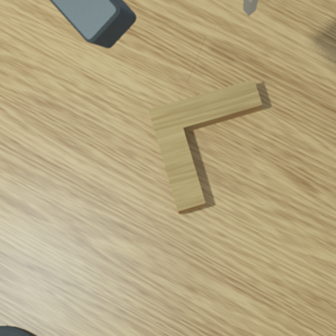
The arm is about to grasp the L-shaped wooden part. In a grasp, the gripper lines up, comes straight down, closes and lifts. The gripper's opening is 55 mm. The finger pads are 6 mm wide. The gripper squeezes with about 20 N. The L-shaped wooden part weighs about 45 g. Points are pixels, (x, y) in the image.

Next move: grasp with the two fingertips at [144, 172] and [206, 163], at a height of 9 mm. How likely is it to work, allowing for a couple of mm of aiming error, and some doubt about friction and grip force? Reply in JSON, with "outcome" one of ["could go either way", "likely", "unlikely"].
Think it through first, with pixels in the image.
Way in: clear.
The fingers overlap it by 9 mm from their tips.
Width at the pads: 25 mm
Once gripped, the pads press on it about 5° from head-on.
Weight: about 45 g
Center of mass: [195, 135], 32 mm horizontally from the middle of where it's gripped
The pads can hold that.
Answer: {"outcome": "likely"}
